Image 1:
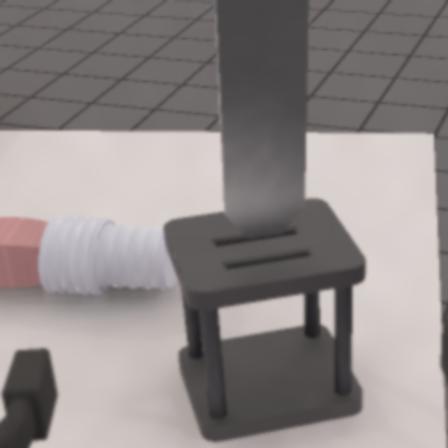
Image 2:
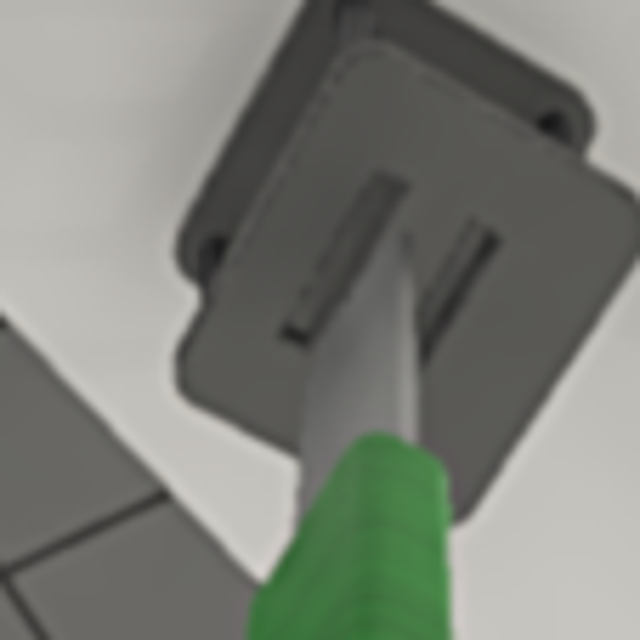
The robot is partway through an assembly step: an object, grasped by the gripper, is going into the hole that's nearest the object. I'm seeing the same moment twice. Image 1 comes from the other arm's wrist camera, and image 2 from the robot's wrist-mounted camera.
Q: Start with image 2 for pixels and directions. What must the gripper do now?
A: Tilt the object's rear end 4° right and 3° away from the camera, pivoting on its tip. Move the object 0.0015 m left and 0.0013 m toward the camera. Then guide it straight in.
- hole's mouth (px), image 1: (268, 258)
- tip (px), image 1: (265, 235)
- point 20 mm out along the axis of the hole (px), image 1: (264, 186)
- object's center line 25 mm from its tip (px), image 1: (264, 145)
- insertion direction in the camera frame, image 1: [0.03, 0.78, 0.62]
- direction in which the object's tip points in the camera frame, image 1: [0.00, 0.73, 0.69]
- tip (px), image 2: (360, 288)
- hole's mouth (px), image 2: (342, 262)
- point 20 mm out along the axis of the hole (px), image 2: (353, 325)
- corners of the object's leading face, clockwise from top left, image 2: (378, 251), (384, 255), (342, 324), (336, 321)
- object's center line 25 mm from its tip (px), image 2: (356, 363)
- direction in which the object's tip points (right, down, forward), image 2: [0.00, -0.51, 0.86]
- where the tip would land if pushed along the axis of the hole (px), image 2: (357, 271)
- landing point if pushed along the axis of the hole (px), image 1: (266, 254)
